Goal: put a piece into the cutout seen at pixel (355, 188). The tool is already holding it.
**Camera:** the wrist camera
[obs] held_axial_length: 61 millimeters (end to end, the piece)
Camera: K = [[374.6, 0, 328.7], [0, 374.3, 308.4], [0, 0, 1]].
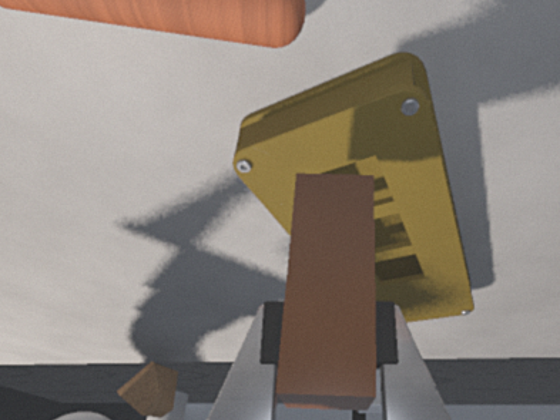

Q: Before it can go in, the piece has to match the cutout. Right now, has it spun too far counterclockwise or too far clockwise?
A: clockwise
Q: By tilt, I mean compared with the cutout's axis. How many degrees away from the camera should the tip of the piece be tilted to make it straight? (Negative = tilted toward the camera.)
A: 3°
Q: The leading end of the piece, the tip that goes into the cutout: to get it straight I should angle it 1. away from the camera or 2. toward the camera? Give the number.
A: 1
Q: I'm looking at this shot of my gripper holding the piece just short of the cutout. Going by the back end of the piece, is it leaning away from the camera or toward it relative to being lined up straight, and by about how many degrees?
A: Away from the camera, 3°
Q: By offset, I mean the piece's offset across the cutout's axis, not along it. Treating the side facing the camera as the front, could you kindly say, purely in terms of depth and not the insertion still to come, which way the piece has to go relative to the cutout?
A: Toward the back
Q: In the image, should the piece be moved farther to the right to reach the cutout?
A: Yes
